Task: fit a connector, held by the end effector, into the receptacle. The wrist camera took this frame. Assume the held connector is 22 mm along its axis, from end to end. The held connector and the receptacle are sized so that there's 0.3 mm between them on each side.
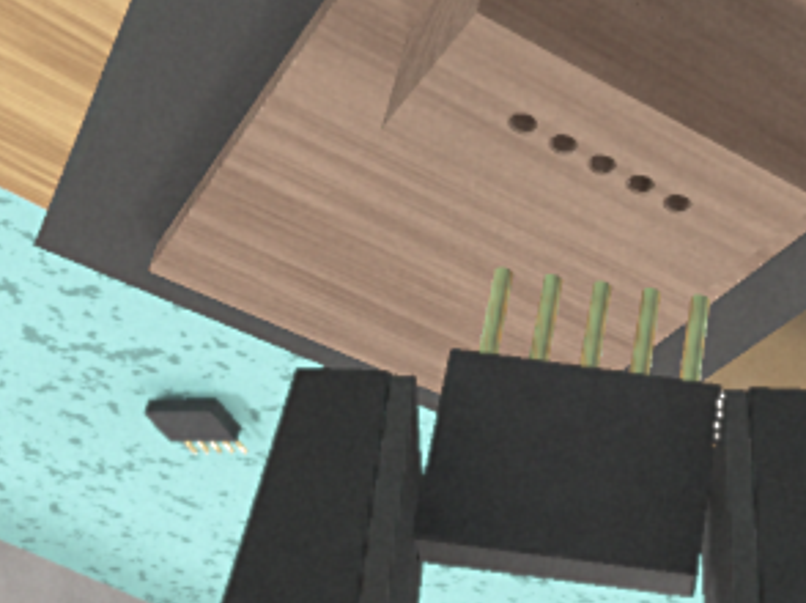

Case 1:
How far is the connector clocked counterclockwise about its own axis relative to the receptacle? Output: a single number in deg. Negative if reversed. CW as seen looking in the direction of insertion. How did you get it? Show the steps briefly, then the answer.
Across its leading end, its midline runs from [495, 271] to [709, 301]
Matched to the receptacle, that would run from [507, 243] to [692, 326]
So it's rolled about 30° counterclockwise
Final answer: 30
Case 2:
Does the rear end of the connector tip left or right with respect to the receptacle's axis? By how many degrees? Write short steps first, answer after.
Leading end at [602, 286]
20 mm back along its center line: [559, 542]
If it were straight, that would be at [556, 536]
The difference has a component of 4.6 px right
At about 15.4 px/mm, that's 4.6 / 15.4 = 0.3 mm
Its rear end leans asin(0.3 / 20) = 1° that way, so its leading end points left
Final answer: Right, 1°
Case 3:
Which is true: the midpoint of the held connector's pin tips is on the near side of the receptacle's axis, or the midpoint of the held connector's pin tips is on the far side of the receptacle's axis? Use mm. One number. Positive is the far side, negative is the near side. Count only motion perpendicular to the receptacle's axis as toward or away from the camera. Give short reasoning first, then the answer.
Leading end at [602, 286], receptacle at [603, 165]
Gap along the axis ≈ 14.0 mm
Pushed straight in, it lands at [630, 135]
Its miss has a component of 35.5 px to the near side
Scale that way ≈ 8.41 px/mm
Offset = 35.5 / 8.41 = 4.2 mm
Final answer: -4.2
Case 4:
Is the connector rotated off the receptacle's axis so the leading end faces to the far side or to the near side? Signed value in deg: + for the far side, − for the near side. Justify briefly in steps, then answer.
If it were straight, the connector would be seen about 56° from end-on
It's seen about 58° from end-on
Its rear end leans 58 - 56 = 2° to the far side, so its leading end points to the near side
Final answer: -2
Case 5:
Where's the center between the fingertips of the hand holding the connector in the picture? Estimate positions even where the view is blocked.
[568, 464]
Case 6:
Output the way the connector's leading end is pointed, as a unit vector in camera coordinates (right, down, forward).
[0.10, -0.89, 0.45]
